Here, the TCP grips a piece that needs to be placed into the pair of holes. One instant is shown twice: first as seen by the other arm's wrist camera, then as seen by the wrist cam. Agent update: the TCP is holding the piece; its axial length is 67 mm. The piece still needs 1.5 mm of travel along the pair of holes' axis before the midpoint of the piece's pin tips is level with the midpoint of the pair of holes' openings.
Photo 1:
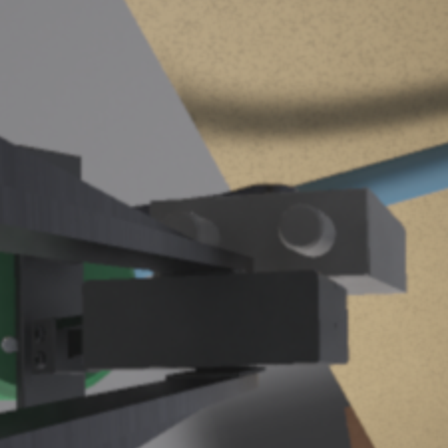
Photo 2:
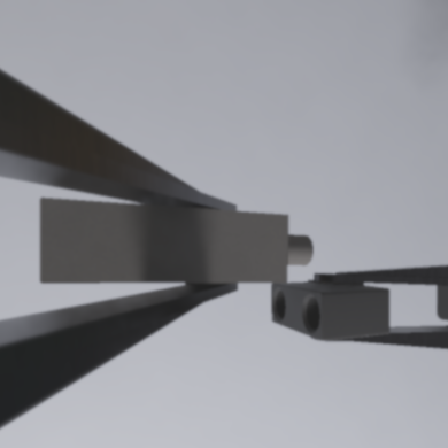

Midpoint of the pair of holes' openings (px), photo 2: x=293, y=309
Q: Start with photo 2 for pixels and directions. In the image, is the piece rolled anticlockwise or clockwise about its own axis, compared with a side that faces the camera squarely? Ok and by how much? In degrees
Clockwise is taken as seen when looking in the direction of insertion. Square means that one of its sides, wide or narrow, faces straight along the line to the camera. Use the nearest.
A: Anticlockwise, 1°
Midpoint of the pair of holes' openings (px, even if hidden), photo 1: x=246, y=328
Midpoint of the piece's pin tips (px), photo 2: x=291, y=250
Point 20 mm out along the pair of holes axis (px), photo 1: x=276, y=333
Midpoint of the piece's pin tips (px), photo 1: x=238, y=230
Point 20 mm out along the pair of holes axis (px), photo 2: x=234, y=313
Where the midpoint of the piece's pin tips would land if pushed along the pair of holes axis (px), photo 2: x=295, y=250
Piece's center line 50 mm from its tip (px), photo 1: x=307, y=257
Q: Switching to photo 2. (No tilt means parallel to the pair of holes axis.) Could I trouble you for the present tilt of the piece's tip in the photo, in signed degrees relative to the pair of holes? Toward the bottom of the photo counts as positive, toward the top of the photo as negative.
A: +2°
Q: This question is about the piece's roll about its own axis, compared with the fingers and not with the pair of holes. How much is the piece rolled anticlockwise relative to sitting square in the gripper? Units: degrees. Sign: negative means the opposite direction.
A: +1
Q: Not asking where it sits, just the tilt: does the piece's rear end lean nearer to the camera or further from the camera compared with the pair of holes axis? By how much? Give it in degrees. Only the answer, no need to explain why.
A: Further, 1°
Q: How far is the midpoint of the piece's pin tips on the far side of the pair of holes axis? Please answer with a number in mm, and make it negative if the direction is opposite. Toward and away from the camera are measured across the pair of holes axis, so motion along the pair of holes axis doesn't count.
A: -3
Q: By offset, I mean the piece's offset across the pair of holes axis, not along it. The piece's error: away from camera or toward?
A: Toward the camera.
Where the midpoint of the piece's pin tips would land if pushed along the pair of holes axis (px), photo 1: x=235, y=228
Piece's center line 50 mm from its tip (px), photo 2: x=121, y=245
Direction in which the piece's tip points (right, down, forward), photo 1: [-0.18, 0.02, -0.98]
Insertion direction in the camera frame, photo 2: [0.90, -0.03, 0.44]
